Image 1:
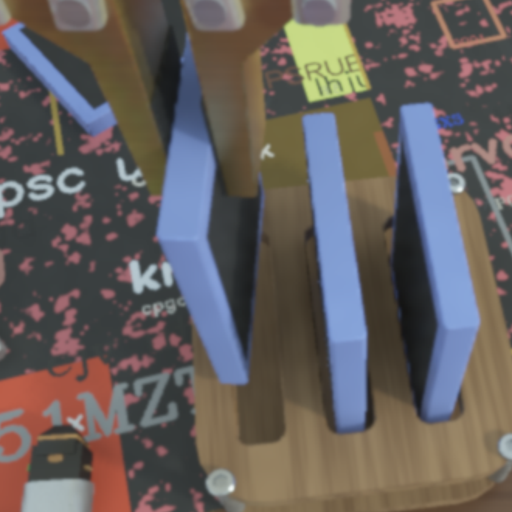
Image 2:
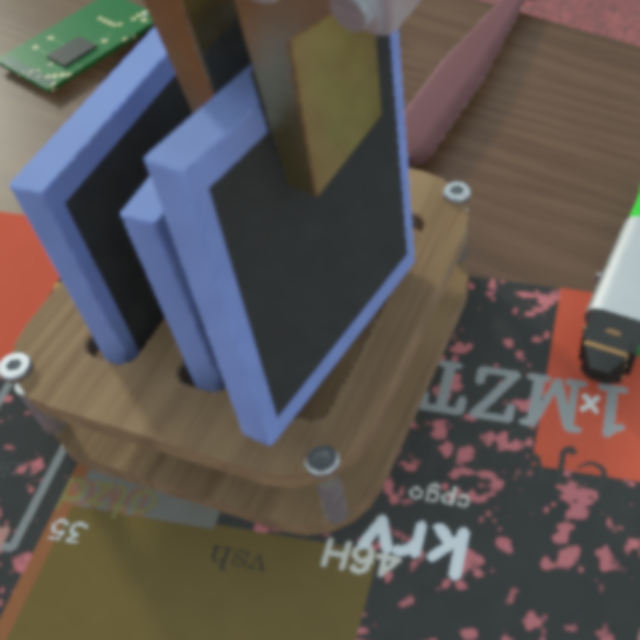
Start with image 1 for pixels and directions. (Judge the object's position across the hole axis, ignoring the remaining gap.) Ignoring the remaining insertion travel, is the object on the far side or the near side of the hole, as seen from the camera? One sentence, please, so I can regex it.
It is on the far side.
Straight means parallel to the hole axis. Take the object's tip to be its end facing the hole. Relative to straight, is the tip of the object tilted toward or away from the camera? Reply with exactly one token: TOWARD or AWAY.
AWAY
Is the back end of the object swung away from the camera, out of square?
No
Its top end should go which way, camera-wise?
Away from the camera.
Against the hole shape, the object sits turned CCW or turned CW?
CW
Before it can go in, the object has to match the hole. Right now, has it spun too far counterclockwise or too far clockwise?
clockwise
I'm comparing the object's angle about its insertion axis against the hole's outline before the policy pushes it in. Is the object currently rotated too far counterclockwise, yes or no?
No.
